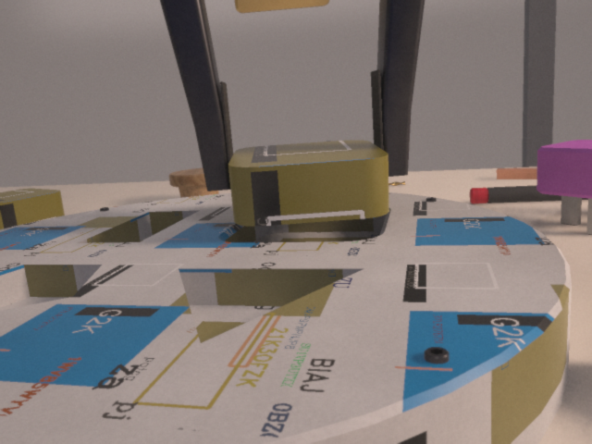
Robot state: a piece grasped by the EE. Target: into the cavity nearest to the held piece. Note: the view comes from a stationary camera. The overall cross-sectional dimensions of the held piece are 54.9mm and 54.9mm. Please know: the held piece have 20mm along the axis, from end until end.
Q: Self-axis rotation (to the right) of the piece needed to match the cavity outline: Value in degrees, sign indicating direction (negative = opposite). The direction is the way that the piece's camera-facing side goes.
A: -15.6
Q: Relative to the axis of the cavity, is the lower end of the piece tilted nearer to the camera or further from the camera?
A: further
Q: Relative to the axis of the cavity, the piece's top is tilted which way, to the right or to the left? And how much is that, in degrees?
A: 0.7 degrees right
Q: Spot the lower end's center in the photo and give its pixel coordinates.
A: (308, 203)
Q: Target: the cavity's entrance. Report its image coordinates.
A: (309, 221)
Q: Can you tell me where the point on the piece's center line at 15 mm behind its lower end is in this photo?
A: (306, 165)
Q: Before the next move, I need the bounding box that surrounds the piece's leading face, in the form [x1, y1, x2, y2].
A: [231, 185, 394, 228]
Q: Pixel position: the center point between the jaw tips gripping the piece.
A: (306, 180)
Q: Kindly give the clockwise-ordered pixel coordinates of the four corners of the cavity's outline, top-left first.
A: (215, 241), (261, 208), (387, 204), (376, 239)
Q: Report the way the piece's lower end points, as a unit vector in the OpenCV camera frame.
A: [0.06, 0.96, 0.26]
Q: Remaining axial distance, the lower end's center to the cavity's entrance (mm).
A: 6.6 mm
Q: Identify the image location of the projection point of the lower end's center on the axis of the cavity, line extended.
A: (308, 204)
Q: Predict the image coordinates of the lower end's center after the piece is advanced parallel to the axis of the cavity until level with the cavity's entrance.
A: (309, 220)
